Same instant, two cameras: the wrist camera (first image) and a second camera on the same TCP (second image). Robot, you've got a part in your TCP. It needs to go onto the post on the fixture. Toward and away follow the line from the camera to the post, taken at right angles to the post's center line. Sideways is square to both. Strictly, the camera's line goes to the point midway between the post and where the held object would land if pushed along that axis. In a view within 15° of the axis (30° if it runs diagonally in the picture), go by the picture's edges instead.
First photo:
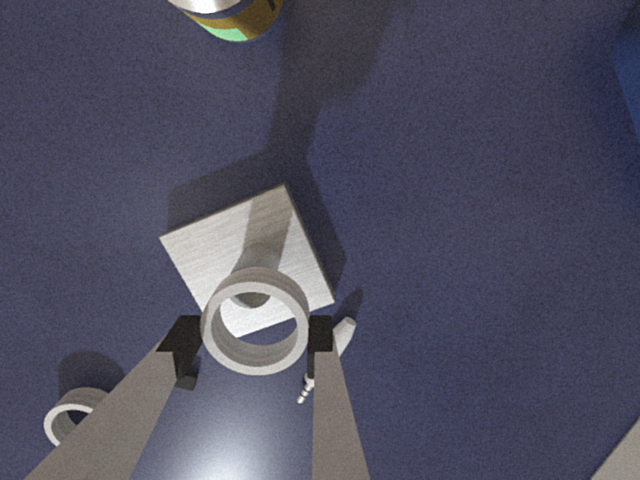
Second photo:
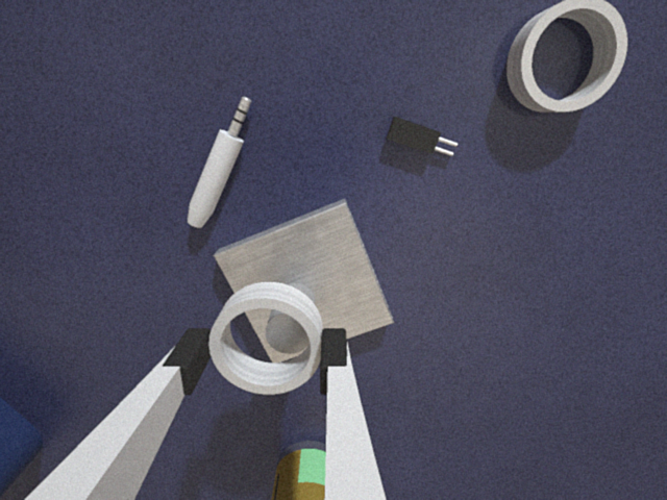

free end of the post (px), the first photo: (248, 288)
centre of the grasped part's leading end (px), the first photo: (260, 311)
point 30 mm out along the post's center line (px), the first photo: (227, 340)
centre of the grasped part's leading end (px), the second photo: (271, 328)
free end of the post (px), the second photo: (288, 334)
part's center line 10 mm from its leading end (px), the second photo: (266, 346)
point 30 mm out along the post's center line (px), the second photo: (275, 396)
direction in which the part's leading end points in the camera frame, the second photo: [0.00, -0.33, 0.94]
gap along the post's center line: 6 mm
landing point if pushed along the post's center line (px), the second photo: (274, 319)
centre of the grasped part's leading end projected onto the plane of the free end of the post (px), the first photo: (263, 303)
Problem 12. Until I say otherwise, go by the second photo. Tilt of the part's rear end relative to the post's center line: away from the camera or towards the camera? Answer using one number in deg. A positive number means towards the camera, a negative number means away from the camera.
0
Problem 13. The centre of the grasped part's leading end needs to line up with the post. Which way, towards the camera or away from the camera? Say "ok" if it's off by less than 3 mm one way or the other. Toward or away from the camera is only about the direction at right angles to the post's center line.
away
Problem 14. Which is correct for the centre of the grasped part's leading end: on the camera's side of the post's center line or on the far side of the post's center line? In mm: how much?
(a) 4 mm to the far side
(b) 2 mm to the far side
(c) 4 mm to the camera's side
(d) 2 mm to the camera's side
c
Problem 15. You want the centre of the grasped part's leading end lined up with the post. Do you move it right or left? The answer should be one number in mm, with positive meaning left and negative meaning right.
-6
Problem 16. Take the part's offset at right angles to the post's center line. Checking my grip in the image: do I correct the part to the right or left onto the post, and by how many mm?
Right, 6 mm
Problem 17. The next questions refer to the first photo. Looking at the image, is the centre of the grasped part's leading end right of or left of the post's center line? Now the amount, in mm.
6 mm right
